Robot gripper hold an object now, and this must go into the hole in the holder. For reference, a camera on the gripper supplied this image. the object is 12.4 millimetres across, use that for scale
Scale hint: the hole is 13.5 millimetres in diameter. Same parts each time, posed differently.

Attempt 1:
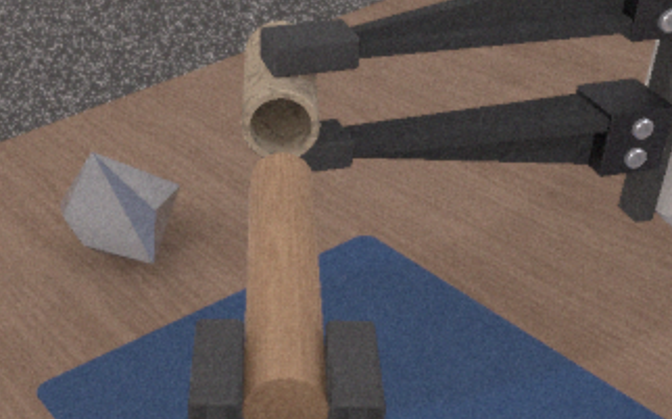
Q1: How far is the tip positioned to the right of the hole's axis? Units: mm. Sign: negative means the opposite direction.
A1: 0.0
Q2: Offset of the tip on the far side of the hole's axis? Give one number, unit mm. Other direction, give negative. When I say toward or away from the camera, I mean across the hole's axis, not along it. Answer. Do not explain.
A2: 0.0

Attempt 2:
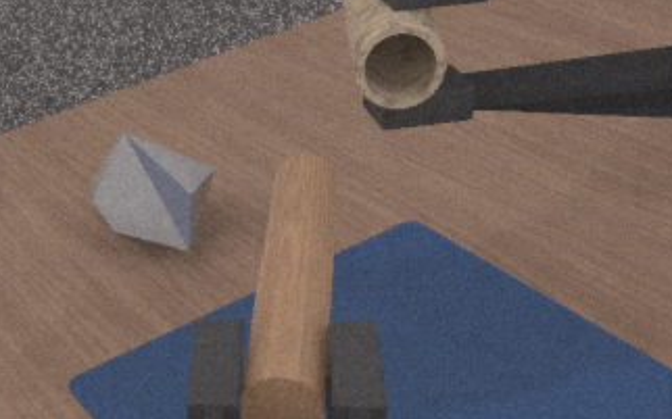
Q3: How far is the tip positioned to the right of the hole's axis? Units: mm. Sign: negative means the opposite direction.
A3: -20.6
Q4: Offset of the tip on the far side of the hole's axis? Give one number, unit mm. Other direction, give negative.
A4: 19.2

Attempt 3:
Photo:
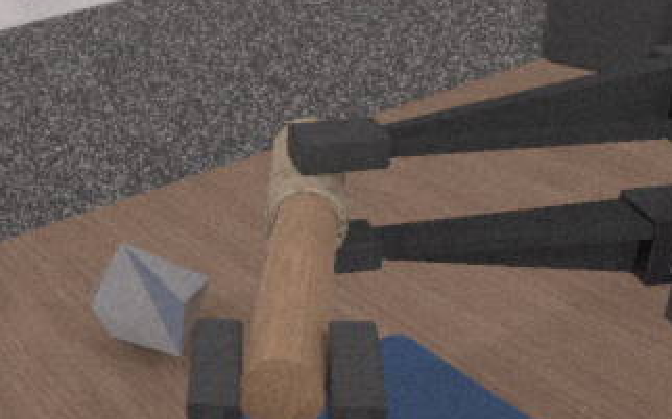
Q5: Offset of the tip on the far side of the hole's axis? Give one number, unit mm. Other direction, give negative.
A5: -2.3

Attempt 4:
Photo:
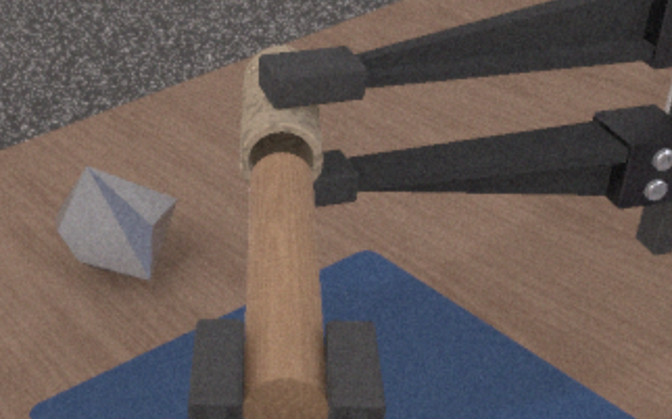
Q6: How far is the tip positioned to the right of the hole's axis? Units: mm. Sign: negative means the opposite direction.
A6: 0.0
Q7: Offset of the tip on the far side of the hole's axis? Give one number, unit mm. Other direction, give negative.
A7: 0.4

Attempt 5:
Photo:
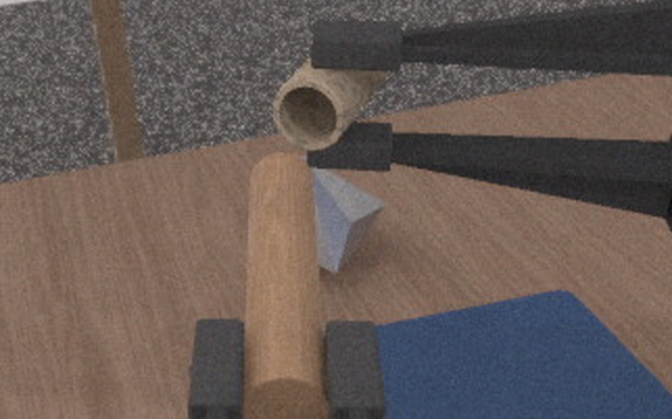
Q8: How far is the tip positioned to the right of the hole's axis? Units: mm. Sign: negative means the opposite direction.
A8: 4.8
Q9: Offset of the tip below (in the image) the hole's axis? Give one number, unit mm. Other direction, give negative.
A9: 0.9

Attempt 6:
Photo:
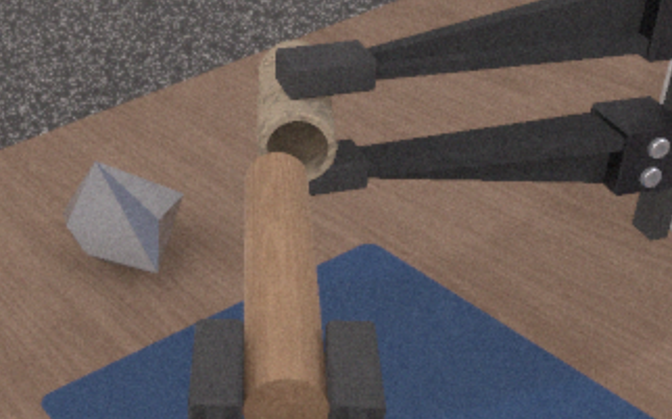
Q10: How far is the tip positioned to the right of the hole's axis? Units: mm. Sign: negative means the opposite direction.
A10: -4.5
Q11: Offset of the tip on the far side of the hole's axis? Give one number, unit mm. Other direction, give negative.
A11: -3.6

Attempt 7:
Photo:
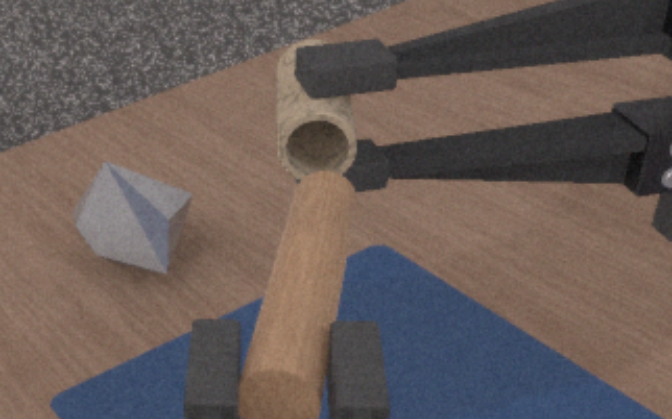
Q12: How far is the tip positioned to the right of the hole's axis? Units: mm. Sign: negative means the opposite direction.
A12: 0.8
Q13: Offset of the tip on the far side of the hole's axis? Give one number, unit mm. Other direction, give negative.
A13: 1.6
